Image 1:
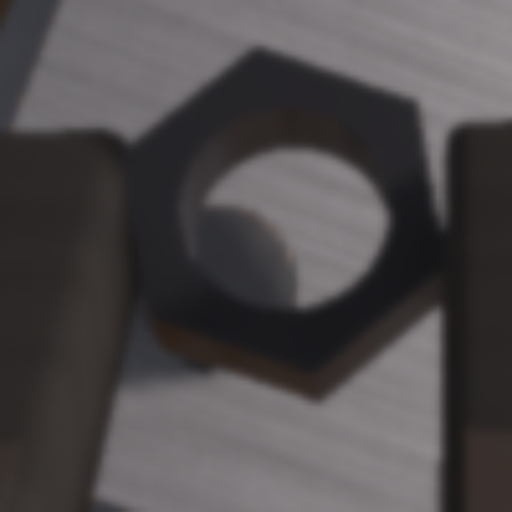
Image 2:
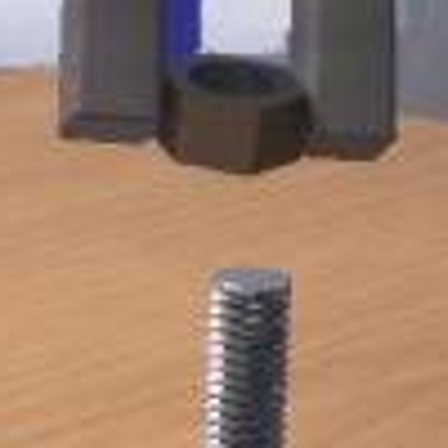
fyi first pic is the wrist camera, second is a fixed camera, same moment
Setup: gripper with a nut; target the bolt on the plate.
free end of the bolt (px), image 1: (217, 283)
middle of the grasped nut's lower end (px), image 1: (293, 245)
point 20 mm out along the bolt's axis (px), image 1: (213, 259)
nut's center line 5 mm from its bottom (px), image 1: (287, 217)
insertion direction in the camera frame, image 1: [-0.14, 0.07, 0.99]
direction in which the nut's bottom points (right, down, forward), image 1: [-0.07, 0.25, 0.97]
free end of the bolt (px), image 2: (251, 277)
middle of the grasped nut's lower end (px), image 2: (224, 148)
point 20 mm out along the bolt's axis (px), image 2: (261, 66)
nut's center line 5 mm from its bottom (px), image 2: (231, 97)
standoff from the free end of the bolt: 12 mm
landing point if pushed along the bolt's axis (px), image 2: (218, 280)
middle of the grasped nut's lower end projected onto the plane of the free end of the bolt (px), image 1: (289, 261)
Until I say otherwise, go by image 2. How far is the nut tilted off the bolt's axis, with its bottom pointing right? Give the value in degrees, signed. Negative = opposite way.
-6
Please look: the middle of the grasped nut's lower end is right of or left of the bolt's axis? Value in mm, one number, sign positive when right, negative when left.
-3
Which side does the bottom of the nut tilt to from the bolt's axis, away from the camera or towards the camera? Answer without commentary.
away
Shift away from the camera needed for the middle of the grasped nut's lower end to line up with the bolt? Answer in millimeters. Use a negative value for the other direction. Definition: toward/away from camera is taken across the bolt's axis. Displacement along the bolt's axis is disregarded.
+2
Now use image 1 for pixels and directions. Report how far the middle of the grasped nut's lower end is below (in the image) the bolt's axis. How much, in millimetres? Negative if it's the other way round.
-1
